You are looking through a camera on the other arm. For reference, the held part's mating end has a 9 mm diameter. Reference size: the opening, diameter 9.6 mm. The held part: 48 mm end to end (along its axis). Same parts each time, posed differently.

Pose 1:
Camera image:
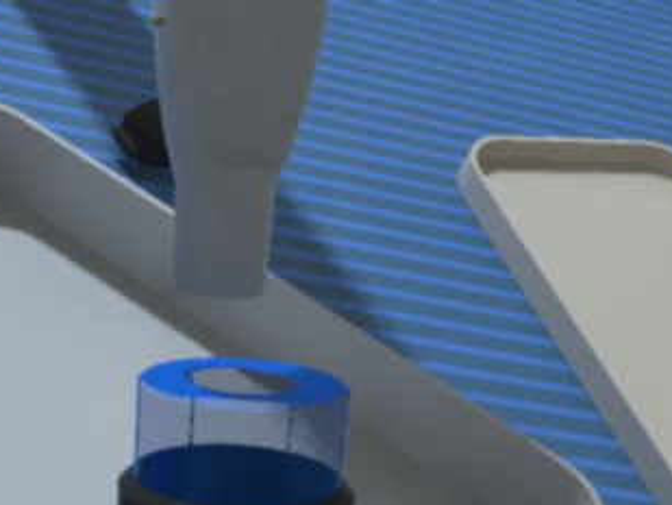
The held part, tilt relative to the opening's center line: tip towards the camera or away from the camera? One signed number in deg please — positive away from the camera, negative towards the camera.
0

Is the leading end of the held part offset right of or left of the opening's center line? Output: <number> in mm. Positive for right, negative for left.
-3.1

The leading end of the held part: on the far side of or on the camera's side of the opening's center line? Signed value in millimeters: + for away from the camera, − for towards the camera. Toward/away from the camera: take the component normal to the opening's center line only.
2.3

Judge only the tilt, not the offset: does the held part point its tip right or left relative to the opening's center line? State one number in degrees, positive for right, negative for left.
-1

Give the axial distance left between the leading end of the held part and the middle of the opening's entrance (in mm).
7.9 mm

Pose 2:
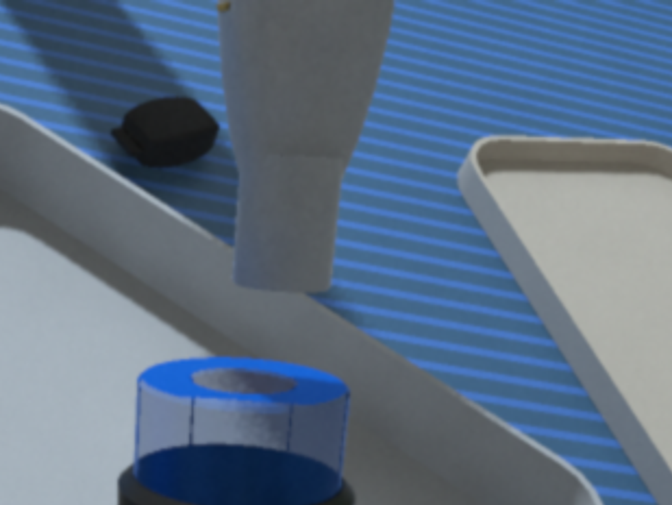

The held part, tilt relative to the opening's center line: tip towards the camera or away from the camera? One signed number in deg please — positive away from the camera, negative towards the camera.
-2

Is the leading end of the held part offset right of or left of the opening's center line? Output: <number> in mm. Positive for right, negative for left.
2.8

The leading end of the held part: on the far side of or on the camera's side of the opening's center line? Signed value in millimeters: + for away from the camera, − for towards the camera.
-0.5

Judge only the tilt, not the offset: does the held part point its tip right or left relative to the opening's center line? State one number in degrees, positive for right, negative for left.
0

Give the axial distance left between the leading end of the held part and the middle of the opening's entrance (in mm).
9.1 mm

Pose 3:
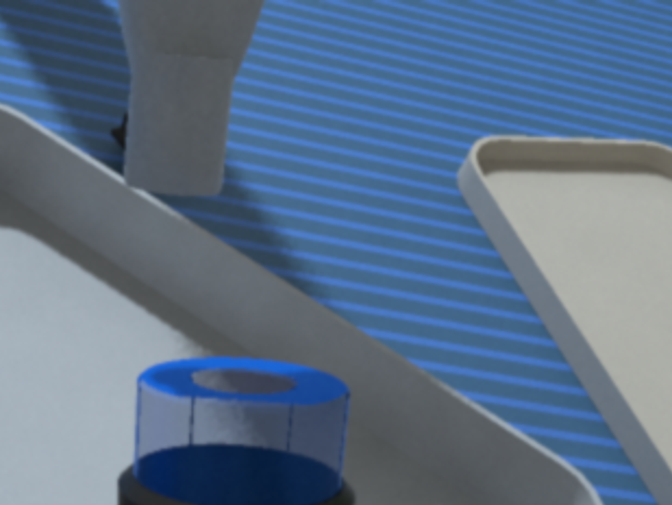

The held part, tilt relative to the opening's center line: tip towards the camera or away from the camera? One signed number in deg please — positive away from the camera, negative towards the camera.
2

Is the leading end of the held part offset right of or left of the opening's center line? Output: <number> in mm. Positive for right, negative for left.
-7.7

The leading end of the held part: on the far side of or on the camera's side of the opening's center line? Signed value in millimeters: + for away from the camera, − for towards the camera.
2.1

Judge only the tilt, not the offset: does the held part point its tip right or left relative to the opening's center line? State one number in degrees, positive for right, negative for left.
-3

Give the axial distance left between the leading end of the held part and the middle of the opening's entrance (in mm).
16.9 mm

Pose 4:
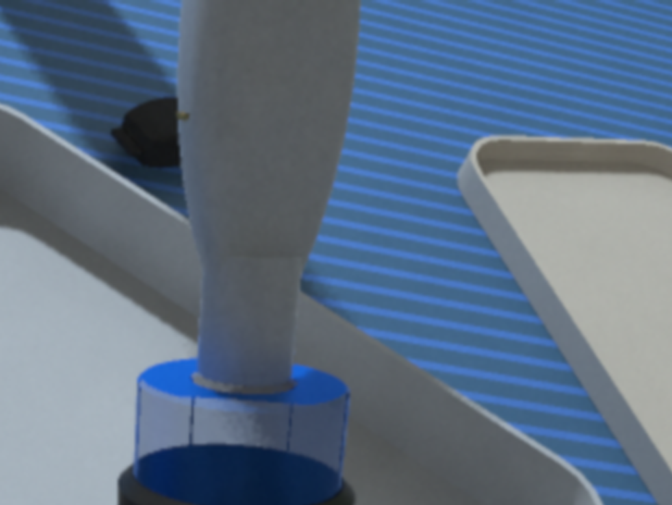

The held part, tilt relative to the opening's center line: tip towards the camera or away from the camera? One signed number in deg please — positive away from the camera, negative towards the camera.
0

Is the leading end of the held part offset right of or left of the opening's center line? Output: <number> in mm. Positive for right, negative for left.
0.0

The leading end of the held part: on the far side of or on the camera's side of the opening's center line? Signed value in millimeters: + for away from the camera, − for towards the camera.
0.0

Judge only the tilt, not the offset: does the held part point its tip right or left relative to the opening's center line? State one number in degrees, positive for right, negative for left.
0

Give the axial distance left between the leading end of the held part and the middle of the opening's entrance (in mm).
0.5 mm

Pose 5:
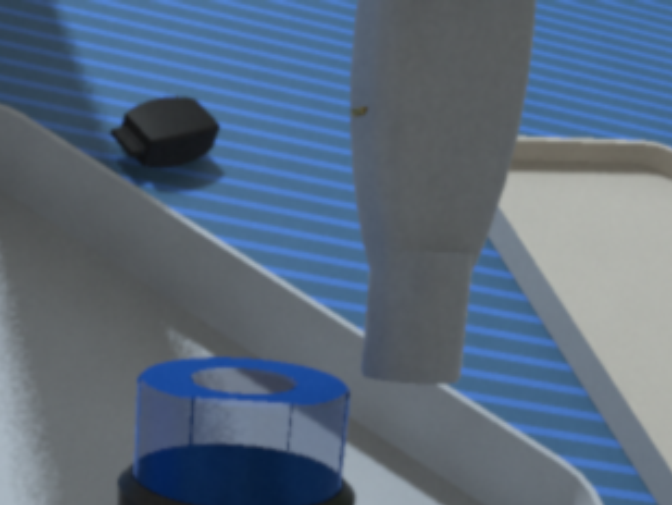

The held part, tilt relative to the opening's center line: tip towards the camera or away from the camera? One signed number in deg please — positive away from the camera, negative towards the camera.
-7

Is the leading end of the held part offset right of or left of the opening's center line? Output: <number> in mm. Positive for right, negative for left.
15.2

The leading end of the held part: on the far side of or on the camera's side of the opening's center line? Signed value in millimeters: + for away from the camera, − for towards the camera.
0.0

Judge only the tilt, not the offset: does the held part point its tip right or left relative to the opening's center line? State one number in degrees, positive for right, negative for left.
1

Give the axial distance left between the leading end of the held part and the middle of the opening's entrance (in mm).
1.5 mm
